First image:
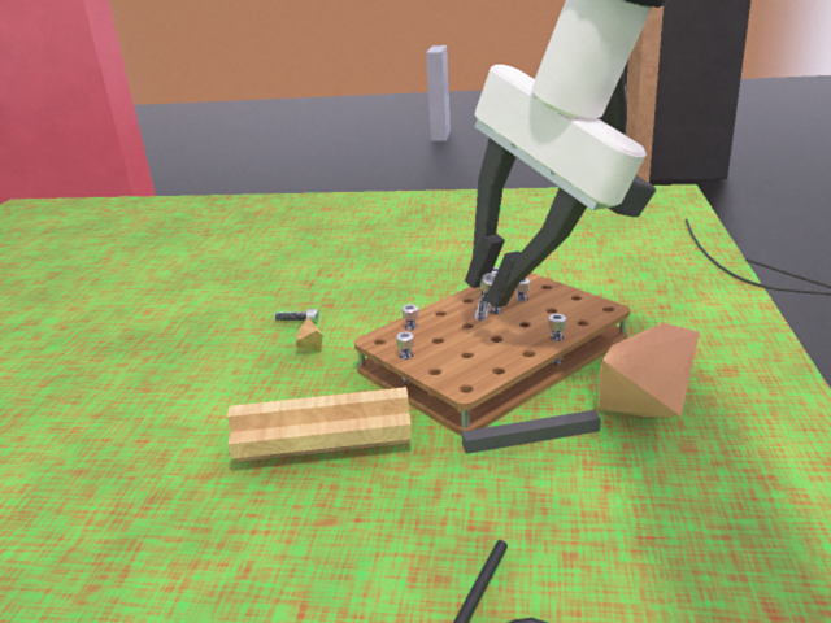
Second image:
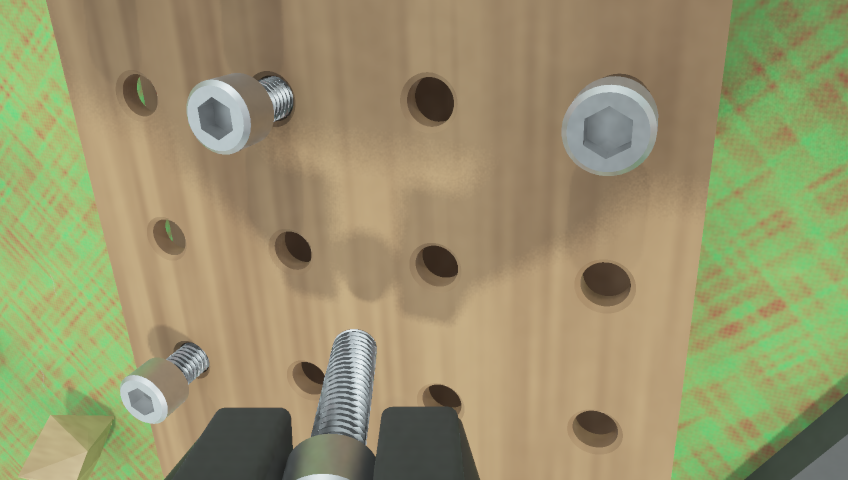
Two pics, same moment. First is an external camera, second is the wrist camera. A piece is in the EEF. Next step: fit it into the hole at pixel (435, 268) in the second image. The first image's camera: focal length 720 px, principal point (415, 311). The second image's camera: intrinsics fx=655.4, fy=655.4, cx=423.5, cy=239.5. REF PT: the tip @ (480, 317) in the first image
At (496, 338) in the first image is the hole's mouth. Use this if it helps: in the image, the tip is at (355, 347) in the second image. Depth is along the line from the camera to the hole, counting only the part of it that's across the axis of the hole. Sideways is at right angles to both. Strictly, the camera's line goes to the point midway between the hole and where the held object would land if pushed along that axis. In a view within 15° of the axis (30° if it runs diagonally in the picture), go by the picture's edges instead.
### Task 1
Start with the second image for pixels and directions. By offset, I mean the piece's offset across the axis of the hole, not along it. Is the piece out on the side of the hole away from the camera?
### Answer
Yes

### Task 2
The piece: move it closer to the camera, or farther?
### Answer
Closer

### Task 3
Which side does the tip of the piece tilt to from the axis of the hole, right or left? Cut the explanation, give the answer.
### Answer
left

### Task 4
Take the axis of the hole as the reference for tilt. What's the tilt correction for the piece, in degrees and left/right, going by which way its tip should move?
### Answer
16° right

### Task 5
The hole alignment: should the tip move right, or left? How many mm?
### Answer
right, 2 mm
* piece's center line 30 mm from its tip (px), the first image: (488, 286)
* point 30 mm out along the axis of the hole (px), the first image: (496, 302)
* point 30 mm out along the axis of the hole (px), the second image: (371, 350)
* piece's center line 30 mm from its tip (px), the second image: (333, 471)
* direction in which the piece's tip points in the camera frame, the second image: [0.00, -0.40, 0.92]
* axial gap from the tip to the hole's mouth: 18 mm
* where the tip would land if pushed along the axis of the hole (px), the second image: (393, 300)
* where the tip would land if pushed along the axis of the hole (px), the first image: (480, 338)

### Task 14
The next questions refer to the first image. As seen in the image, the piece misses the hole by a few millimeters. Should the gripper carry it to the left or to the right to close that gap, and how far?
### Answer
To the right, 12 mm

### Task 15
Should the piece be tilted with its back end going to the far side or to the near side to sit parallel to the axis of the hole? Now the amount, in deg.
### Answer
far side, 15°

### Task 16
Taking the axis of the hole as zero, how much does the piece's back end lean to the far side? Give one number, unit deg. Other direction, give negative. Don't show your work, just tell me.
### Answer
-15
